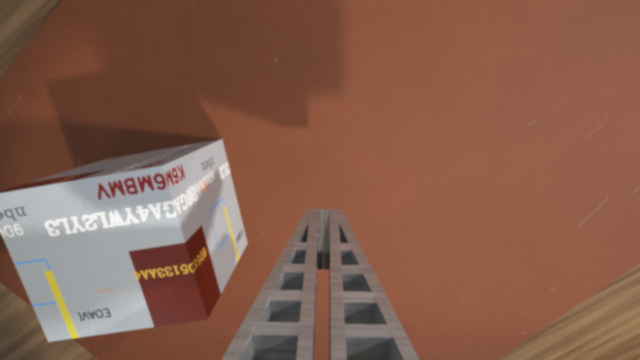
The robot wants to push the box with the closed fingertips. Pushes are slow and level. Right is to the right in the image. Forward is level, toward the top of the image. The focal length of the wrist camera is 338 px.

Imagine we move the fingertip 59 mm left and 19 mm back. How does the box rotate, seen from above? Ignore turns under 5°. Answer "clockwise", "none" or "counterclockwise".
clockwise

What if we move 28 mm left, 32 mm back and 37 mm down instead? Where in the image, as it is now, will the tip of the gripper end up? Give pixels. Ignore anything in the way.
(270, 250)

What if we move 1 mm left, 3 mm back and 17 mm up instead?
(320, 244)

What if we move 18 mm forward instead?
(324, 174)

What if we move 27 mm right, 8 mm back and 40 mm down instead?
(376, 204)

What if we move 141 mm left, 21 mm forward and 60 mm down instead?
(73, 142)

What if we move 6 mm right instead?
(339, 217)

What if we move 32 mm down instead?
(324, 194)
